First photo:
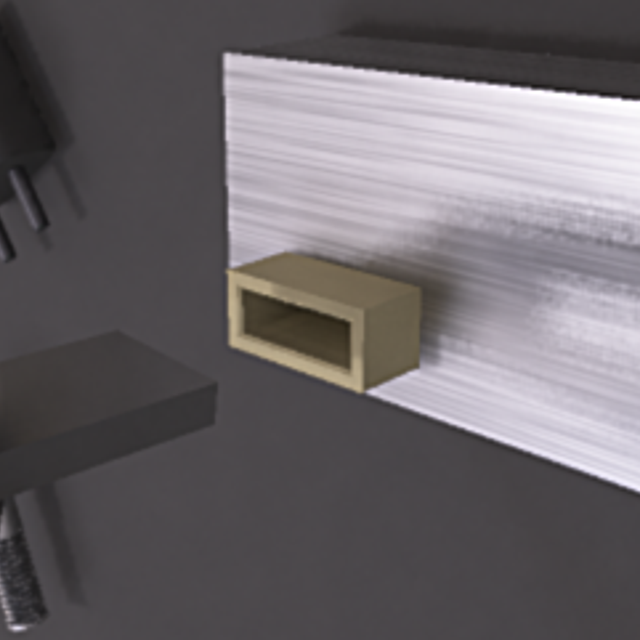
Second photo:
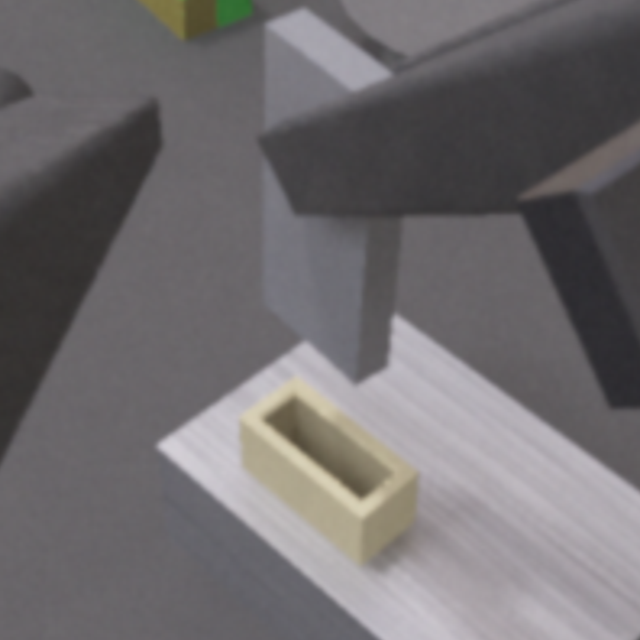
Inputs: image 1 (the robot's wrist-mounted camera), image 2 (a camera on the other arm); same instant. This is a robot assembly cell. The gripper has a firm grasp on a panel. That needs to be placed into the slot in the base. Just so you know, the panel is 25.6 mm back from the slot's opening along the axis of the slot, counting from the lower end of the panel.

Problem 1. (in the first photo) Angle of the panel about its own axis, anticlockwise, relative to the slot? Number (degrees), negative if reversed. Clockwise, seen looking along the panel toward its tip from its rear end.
-5
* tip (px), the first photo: (165, 375)
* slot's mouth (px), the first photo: (292, 328)
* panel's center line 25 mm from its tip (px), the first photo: (20, 420)
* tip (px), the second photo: (324, 335)
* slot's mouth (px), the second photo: (327, 444)
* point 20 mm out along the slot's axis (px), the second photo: (328, 361)
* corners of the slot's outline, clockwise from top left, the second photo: (260, 417), (295, 391), (396, 471), (361, 499)
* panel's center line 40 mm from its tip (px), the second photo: (335, 118)
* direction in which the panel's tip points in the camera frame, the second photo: [-0.09, 0.68, 0.72]
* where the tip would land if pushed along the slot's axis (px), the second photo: (324, 442)
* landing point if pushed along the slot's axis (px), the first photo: (289, 328)
